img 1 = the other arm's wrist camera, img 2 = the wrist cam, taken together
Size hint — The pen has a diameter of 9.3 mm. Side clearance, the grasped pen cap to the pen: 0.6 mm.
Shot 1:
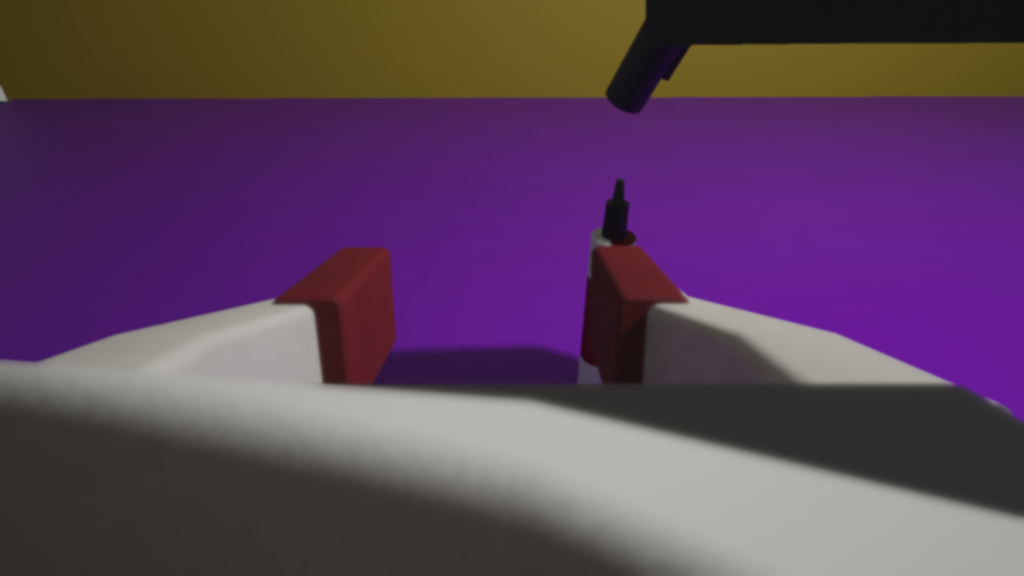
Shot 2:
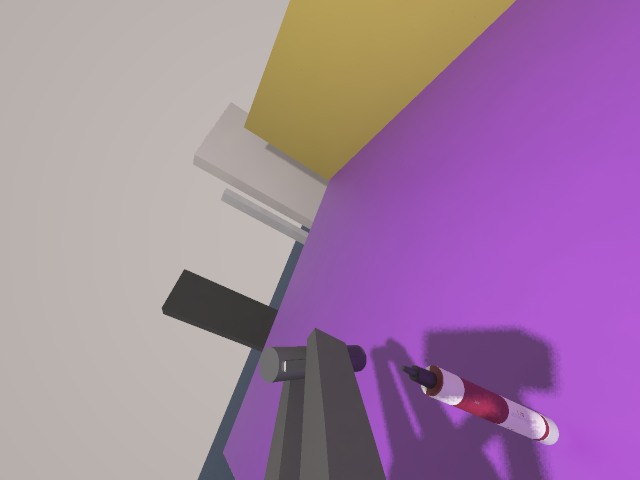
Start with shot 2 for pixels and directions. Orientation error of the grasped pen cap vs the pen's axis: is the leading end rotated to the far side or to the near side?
far side
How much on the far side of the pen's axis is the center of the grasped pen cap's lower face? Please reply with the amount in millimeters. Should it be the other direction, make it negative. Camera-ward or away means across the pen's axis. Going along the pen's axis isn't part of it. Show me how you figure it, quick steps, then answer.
Shot 2: leading end at (356, 358), pen at (402, 367)
Shot 1: leading end at (623, 101), pen at (620, 180)
Let g be the gap along the axis, d the offset away from shot 2's camera, and s the offset downward in shot 2
s ≈ 4.8 mm
In shot 2 it looks 22.9 mm out along the axis: 0.76 g + 0.65 d - 0.01 s = 22.9
In shot 1 it looks -1.9 mm across the axis (right is positive): -1.0 d + 0.09 s = -1.9
Solving: g = 28.2 mm, d = 2.3 mm
So: 2.3
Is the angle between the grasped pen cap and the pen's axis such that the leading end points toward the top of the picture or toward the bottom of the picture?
up
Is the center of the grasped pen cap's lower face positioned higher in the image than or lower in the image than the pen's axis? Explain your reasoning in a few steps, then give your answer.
Leading end at (356, 358), pen at (402, 367)
Gap along the axis ≈ 28.2 mm
Pushed straight on, it lands at (397, 375)
Its miss has a component of 9.0 px toward the bottom of the picture
Scale that way ≈ 1.89 px/mm
Offset = 9.0 / 1.89 = 4.8 mm
So: lower
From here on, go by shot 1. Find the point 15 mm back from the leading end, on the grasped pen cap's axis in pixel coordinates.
(647, 59)
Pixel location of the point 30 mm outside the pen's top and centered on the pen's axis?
(630, 92)
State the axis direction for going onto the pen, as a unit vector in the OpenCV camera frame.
[-0.01, 0.85, 0.53]
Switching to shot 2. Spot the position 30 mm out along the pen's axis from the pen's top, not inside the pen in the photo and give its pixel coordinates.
(359, 348)
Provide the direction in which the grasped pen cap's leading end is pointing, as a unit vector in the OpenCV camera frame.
[0.70, 0.23, 0.67]
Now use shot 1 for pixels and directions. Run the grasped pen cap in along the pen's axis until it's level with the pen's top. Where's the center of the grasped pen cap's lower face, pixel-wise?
(614, 184)
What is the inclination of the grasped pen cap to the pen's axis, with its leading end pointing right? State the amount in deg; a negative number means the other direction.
-23
